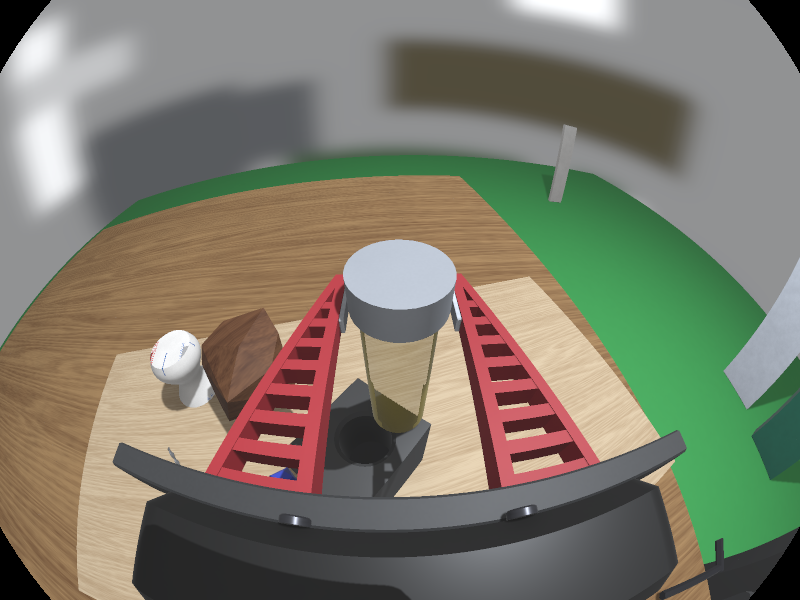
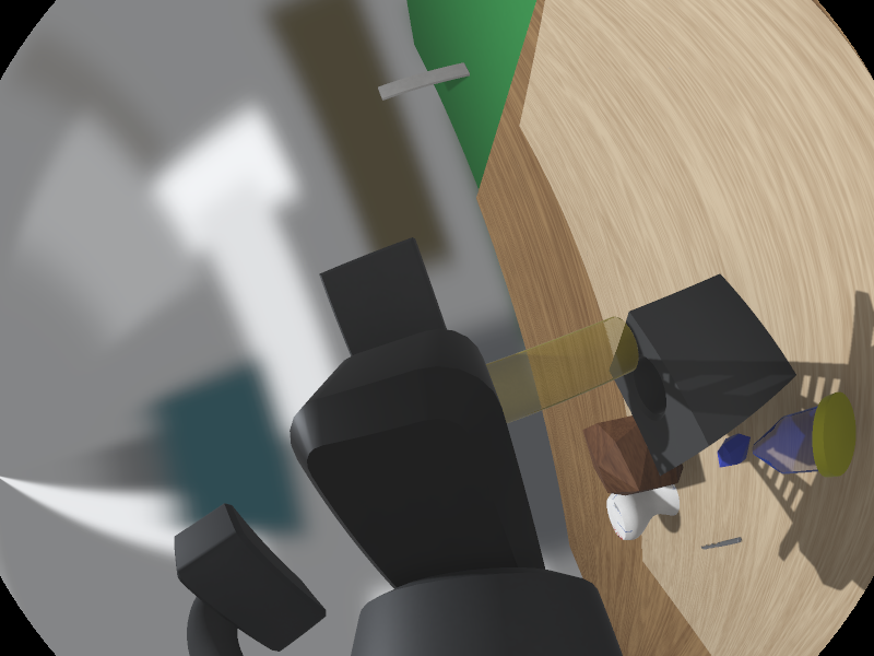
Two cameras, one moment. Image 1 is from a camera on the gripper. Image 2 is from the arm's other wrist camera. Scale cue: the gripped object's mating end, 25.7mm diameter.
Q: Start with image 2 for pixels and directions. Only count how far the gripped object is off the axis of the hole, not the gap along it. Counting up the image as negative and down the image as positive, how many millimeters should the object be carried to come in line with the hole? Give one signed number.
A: +21.7 mm
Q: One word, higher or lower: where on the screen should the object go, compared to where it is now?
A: lower
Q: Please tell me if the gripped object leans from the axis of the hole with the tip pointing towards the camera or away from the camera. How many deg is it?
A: away, 2°
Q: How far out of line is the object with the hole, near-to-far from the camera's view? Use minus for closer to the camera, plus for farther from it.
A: +4.4 mm
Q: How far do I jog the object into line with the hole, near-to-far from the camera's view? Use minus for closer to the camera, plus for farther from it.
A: -4.4 mm
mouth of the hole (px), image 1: (364, 437)
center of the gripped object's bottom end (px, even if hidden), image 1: (398, 410)
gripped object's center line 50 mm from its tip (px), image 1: (398, 353)
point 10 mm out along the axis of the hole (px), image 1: (362, 429)
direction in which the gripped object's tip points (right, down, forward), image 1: [-0.01, 0.73, 0.69]
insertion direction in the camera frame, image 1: [-0.01, 0.76, 0.65]
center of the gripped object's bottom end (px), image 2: (623, 343)
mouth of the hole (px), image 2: (645, 387)
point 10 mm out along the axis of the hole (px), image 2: (627, 396)
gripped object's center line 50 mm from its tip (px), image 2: (521, 384)
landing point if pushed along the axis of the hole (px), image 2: (624, 343)
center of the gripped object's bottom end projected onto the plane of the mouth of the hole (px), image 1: (398, 410)
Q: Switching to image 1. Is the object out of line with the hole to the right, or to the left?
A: right
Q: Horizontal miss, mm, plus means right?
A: 17.8 mm
